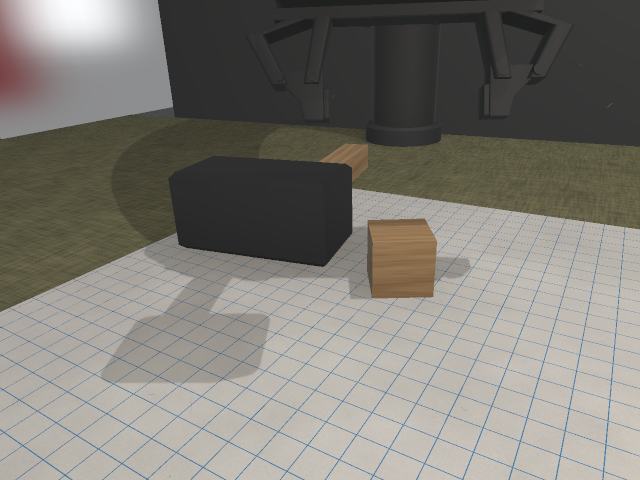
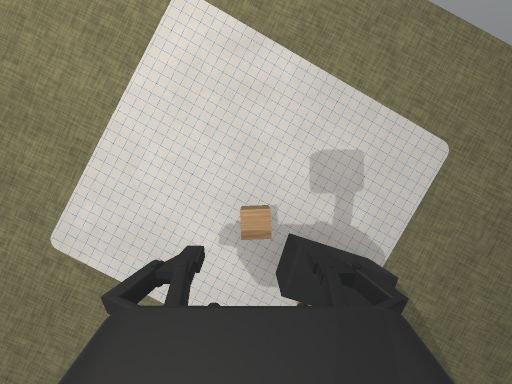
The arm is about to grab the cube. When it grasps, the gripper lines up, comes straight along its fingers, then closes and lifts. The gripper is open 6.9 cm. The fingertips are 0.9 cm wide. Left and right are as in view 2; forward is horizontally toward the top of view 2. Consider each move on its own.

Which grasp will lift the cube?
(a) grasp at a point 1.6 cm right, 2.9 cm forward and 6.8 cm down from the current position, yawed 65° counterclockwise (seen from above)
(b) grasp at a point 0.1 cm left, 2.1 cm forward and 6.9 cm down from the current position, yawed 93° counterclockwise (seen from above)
(b)
